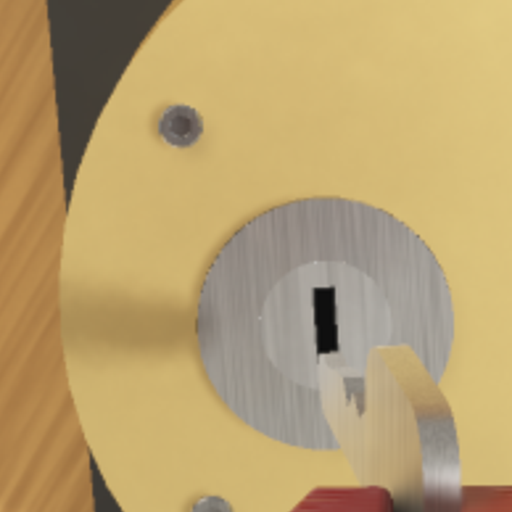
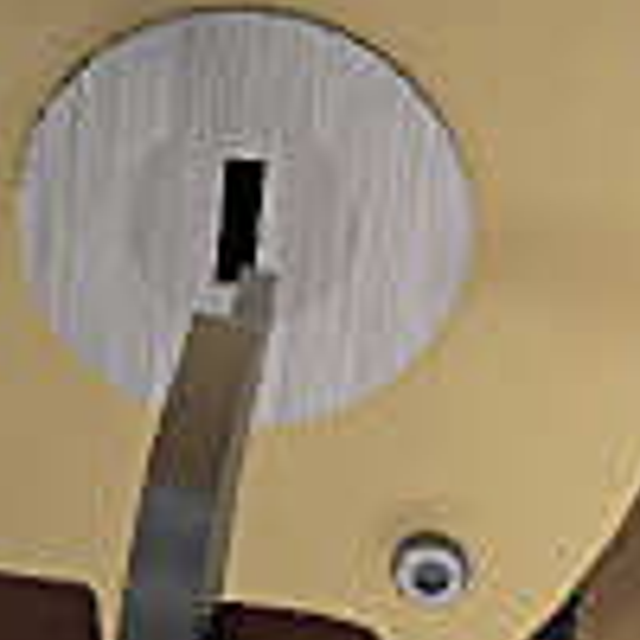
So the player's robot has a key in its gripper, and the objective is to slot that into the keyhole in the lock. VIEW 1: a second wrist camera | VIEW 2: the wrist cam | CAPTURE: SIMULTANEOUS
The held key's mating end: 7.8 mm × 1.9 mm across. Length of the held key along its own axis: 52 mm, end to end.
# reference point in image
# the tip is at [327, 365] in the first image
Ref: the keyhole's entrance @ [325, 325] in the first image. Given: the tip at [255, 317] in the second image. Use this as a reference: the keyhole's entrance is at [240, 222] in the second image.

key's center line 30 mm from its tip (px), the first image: [385, 470]
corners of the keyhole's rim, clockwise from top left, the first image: [312, 288], [334, 286], [339, 363], [317, 364]
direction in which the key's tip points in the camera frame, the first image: [-0.19, -0.30, 0.93]
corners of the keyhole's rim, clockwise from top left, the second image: [226, 157], [266, 161], [253, 287], [214, 283]
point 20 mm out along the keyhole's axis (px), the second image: [251, 382]
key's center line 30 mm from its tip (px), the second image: [195, 546]
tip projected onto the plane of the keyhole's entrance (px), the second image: [246, 207]
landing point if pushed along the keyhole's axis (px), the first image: [323, 335]
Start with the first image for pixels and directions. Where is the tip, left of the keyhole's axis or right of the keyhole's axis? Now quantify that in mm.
left, 0.2 mm
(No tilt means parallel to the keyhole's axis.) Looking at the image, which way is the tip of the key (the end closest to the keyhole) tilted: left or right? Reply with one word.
left
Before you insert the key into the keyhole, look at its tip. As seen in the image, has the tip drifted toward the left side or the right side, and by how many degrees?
The left side, 8 degrees
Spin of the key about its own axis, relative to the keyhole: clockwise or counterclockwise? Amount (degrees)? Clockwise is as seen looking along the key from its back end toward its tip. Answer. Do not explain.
clockwise, 3°
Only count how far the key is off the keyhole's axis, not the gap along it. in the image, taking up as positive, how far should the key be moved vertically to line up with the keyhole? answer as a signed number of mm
+1.0 mm
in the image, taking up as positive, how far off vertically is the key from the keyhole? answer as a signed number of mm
-1.0 mm
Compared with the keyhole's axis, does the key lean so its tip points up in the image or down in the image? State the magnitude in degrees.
up, 5°
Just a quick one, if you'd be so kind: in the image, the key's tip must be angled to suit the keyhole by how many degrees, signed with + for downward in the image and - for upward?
+5°
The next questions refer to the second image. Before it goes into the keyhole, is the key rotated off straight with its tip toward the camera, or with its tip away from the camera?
It's rotated with its tip away from the camera.
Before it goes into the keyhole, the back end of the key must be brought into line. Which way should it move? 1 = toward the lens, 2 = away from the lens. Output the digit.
2
